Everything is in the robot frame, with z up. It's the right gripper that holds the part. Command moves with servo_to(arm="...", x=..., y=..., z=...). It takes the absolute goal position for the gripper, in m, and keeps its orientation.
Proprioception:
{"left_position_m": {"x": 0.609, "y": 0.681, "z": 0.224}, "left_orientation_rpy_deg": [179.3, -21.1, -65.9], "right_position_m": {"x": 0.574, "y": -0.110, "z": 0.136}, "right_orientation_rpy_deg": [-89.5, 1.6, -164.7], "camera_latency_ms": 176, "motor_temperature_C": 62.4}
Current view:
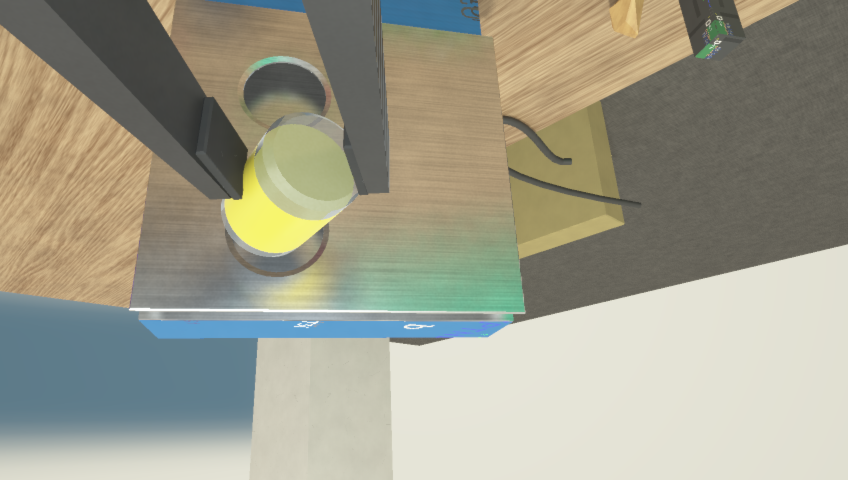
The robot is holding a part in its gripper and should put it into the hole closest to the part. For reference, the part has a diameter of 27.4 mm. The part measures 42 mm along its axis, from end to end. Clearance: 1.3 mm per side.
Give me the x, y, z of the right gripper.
{"x": 0.574, "y": -0.110, "z": 0.136}
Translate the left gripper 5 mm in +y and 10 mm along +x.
servo_to(arm="left", x=0.619, y=0.686, z=0.224)
